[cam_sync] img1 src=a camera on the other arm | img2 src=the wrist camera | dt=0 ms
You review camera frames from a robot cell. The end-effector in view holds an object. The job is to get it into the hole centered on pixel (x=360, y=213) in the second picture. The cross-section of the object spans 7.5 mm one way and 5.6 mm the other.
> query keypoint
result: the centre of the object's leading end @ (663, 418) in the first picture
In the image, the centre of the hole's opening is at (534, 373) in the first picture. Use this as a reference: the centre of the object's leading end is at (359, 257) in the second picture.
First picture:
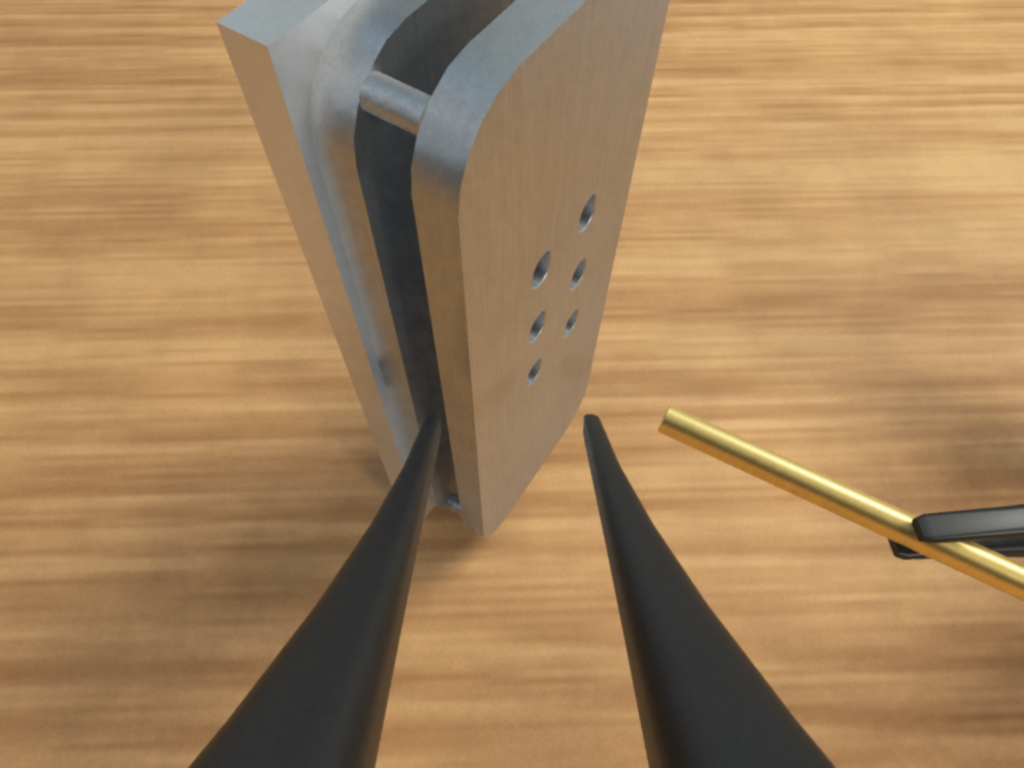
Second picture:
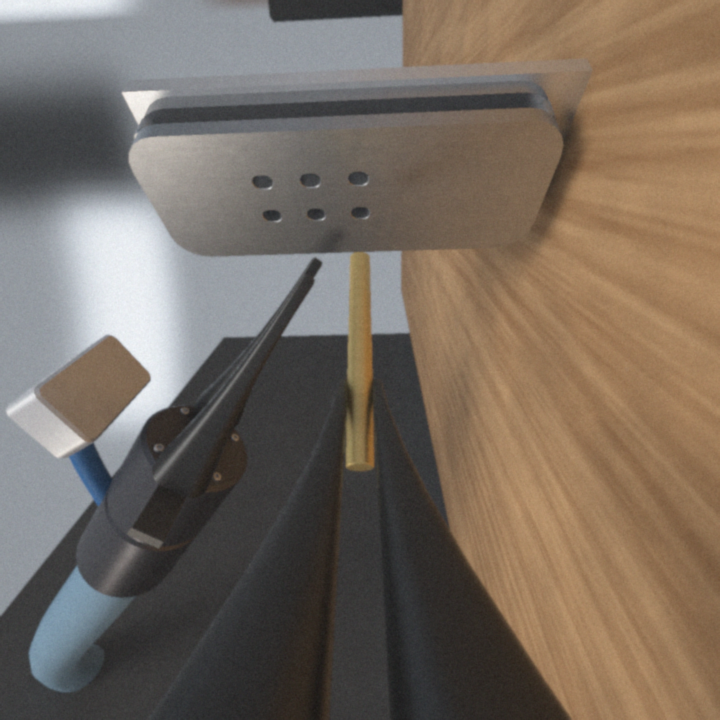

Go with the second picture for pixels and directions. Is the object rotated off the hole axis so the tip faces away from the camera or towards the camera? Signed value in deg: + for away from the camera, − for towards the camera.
5
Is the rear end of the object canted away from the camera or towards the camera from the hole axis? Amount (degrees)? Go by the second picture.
5 deg towards
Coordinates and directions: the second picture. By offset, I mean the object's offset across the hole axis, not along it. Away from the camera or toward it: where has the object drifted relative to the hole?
Toward it
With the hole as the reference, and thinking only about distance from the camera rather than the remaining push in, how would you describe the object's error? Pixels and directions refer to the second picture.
Closer to the camera than the target
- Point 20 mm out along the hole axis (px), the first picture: (610, 416)
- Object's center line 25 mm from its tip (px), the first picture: (772, 467)
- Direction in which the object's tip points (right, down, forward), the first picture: [-0.88, -0.42, 0.22]
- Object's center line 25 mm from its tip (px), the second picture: (359, 308)
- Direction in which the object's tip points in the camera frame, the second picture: [0.00, -0.83, 0.56]
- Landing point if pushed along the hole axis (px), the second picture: (360, 201)
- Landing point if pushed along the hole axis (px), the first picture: (548, 354)
